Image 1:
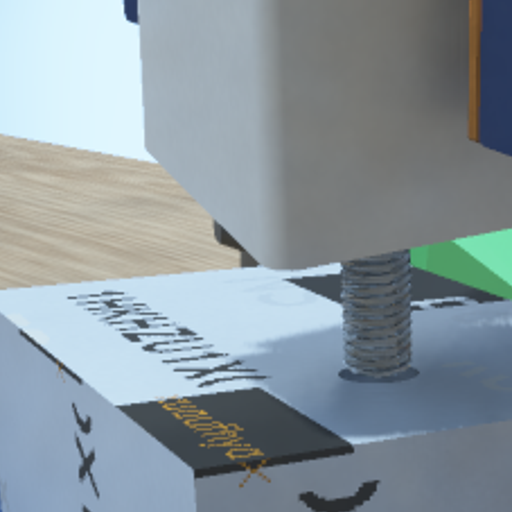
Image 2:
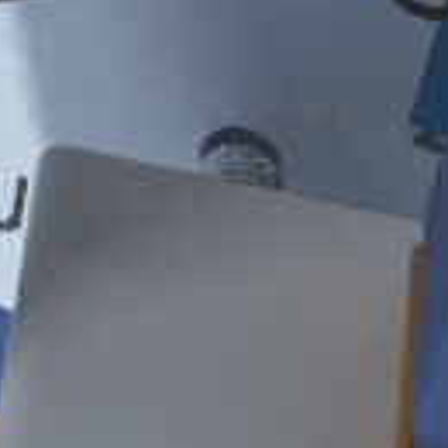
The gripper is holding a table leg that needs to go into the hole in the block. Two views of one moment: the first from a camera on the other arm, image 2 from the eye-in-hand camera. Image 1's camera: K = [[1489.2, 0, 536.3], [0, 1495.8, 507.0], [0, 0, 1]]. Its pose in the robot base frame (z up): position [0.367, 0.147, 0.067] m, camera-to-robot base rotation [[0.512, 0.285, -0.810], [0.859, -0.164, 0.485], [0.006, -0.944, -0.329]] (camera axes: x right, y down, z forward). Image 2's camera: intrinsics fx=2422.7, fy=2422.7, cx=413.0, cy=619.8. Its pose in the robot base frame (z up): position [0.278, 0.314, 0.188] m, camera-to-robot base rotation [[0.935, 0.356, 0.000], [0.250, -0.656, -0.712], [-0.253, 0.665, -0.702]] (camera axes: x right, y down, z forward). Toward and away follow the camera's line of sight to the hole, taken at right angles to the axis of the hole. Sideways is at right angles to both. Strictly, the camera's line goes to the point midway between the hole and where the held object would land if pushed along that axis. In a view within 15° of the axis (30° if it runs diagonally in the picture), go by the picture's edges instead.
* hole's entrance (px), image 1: [378, 373]
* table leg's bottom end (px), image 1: [377, 362]
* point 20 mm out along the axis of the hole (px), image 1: [371, 133]
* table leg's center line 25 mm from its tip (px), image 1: [370, 71]
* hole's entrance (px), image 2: [242, 165]
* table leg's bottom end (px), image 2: [237, 172]
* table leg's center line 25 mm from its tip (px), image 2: [201, 410]
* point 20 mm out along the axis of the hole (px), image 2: [157, 313]
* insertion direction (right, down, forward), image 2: [0.25, -0.67, 0.70]
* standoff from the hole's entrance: 1.0 mm
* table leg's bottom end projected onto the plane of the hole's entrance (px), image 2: [241, 165]
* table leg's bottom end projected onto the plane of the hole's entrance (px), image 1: [378, 373]

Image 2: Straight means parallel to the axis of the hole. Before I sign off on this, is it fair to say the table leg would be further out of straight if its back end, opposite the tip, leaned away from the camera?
Yes

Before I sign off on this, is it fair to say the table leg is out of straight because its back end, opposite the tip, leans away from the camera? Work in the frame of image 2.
Yes

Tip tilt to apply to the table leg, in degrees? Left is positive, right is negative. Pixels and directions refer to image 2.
-14°
